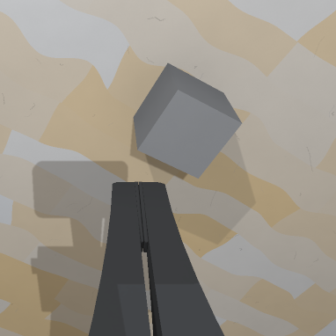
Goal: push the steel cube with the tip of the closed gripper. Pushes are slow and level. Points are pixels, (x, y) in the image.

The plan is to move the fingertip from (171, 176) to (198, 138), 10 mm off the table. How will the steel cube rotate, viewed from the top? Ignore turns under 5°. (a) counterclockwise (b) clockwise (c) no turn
a
